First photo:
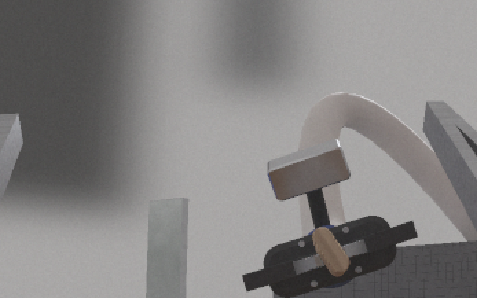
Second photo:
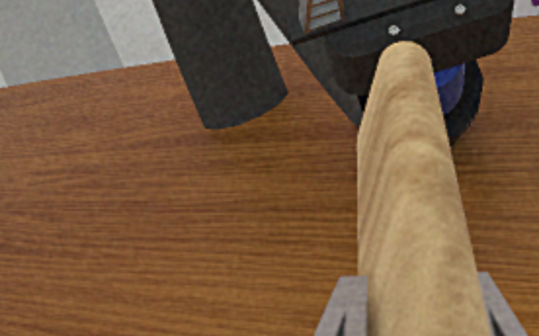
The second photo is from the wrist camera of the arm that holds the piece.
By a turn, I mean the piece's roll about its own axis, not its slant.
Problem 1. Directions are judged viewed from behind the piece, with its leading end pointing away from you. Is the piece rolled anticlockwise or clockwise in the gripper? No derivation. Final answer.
clockwise

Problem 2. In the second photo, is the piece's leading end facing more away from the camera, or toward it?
away
